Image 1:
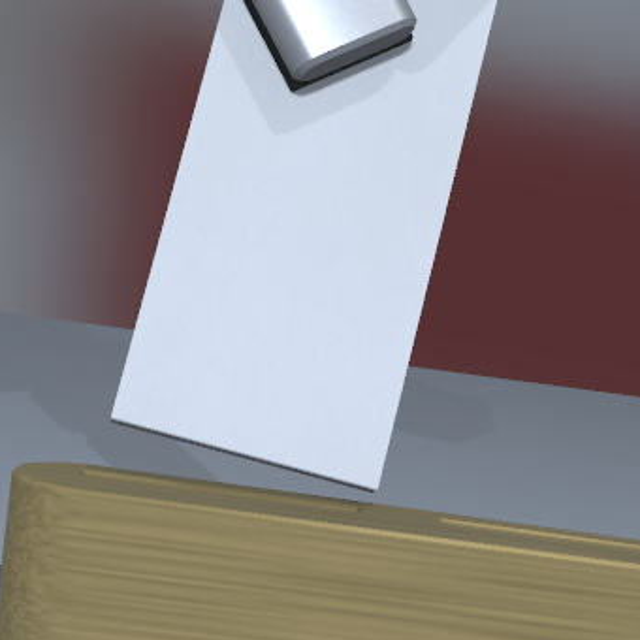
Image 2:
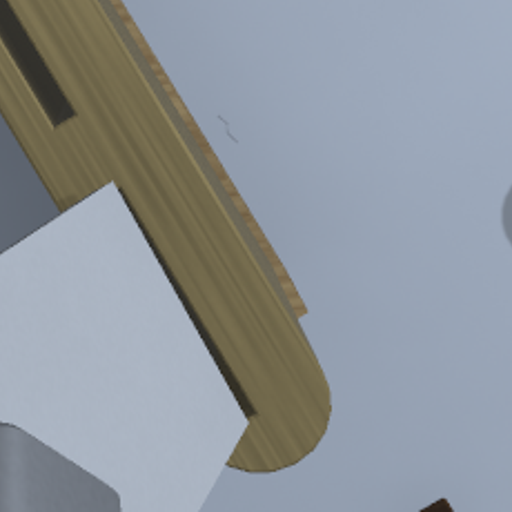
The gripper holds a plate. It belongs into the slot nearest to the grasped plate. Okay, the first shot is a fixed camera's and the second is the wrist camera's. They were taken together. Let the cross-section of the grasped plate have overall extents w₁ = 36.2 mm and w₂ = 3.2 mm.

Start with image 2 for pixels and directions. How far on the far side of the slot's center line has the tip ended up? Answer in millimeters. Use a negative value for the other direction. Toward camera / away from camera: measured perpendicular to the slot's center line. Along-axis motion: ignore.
-2.1
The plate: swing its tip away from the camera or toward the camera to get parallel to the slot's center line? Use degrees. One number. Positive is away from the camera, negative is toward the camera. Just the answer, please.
0
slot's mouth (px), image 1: (223, 491)
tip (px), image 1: (245, 457)
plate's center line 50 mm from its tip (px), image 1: (334, 112)
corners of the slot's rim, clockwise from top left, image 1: (84, 470), (357, 507), (359, 512), (82, 474)
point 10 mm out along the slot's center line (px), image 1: (234, 418)
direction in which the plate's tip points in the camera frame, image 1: [-0.22, 0.96, -0.14]
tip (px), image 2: (170, 303)
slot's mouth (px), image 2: (176, 307)
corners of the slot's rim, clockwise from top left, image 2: (97, 201), (119, 188), (256, 414), (234, 427)
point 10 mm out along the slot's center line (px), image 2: (179, 329)
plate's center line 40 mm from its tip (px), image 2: (59, 423)
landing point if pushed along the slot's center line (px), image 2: (168, 293)
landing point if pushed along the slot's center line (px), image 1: (240, 493)
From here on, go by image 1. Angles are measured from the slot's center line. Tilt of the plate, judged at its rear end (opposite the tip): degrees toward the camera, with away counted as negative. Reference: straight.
-18°
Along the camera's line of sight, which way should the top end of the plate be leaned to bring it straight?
Toward the camera
